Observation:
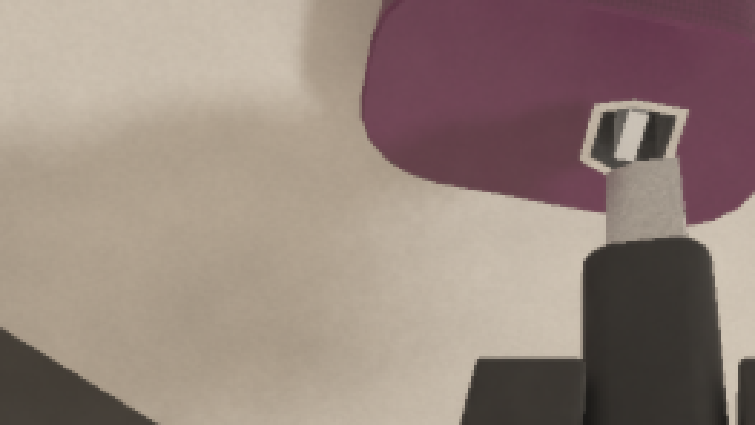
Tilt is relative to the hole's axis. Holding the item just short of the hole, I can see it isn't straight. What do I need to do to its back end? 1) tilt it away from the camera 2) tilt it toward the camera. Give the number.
2

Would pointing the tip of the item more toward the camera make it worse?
Yes

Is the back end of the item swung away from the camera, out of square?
Yes

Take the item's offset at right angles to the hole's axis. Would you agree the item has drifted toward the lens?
Yes

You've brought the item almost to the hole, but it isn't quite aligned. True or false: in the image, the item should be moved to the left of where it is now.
True

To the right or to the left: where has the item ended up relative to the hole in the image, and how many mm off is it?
To the right, 1.3 mm

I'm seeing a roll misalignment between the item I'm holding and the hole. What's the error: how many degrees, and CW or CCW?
20.2° CCW
